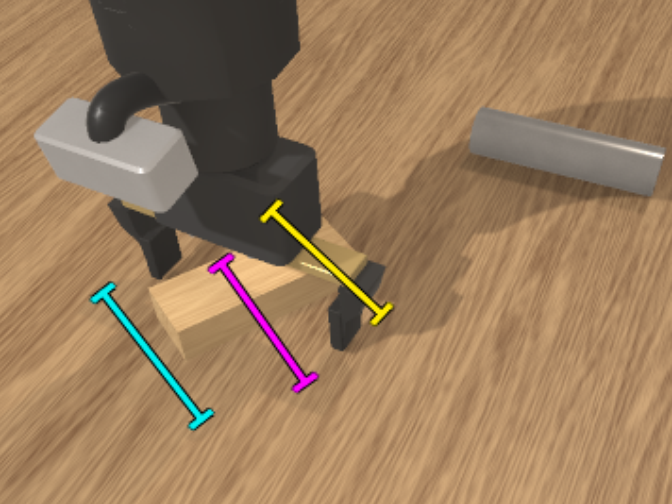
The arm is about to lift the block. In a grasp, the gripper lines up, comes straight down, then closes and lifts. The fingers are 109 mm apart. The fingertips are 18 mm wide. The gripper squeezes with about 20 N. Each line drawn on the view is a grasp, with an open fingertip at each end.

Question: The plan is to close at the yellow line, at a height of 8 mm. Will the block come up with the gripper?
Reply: Yes
